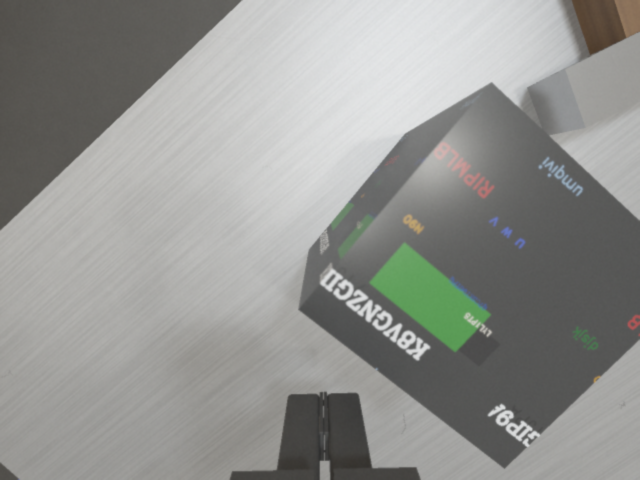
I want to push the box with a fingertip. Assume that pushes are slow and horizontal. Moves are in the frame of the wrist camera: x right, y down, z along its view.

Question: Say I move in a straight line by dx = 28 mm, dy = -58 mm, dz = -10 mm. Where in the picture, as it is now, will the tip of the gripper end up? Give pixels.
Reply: (398, 263)

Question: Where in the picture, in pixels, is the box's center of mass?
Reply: (442, 259)

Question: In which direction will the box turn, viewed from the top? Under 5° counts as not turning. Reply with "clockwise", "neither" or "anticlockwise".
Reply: clockwise
